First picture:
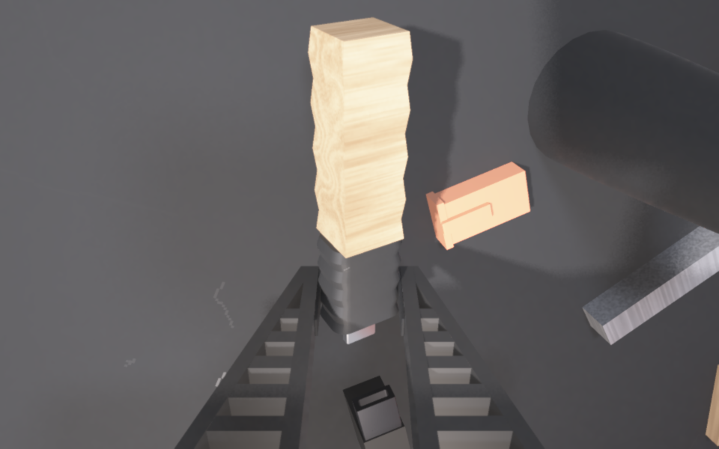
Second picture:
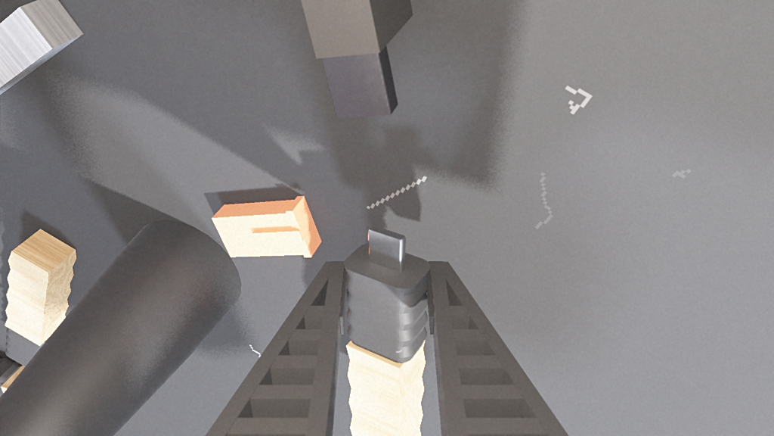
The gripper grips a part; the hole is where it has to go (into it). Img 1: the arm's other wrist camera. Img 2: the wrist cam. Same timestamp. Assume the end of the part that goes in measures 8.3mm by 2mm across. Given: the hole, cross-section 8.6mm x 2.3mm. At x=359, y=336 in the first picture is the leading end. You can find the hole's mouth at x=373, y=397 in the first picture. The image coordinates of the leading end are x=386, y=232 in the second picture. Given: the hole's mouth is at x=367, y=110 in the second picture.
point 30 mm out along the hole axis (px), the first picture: x=351, y=315
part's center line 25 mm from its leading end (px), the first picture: x=359, y=252
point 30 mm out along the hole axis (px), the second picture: x=396, y=238
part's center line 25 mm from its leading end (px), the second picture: x=386, y=323
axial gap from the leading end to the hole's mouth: 25.9 mm
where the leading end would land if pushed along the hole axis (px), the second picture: x=360, y=119
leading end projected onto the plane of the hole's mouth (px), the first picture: x=378, y=407

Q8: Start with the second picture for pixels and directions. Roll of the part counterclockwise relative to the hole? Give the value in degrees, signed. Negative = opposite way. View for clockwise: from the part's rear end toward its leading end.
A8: 12

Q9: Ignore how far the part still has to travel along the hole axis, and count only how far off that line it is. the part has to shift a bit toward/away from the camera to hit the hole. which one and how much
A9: away, 3.2 mm

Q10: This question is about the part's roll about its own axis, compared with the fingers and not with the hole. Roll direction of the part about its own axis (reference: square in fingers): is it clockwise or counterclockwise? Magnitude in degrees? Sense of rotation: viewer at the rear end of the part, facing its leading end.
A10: 30° counterclockwise

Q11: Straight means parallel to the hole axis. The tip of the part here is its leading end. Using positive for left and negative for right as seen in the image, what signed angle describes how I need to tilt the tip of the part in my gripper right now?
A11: 11°

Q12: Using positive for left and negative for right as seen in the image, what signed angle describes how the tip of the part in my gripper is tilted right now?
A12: -11°
